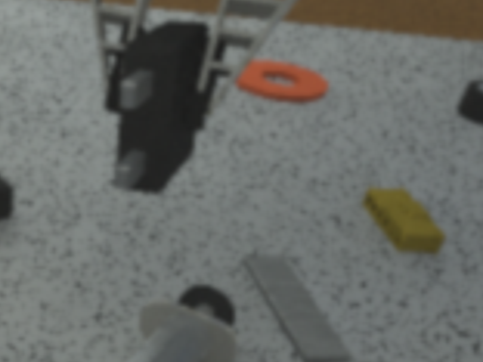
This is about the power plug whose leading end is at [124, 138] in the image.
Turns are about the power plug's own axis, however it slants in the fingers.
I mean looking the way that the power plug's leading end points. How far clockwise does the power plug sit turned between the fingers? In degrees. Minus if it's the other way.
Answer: 7
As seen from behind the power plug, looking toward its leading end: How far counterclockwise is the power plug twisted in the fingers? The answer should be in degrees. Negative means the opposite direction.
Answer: -7
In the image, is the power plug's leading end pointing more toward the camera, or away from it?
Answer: Toward
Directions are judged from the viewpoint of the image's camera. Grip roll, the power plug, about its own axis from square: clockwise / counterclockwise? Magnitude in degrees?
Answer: Counterclockwise, 7°
